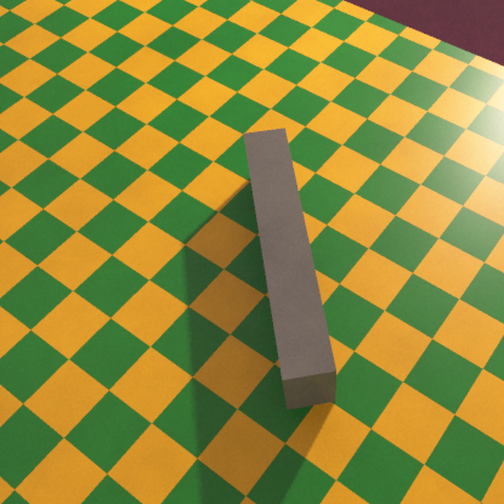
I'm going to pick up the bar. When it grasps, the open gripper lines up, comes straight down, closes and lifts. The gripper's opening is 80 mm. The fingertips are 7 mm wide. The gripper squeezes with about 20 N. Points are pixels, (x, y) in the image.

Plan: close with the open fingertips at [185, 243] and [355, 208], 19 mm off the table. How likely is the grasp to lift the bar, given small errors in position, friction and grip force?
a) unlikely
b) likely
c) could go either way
b
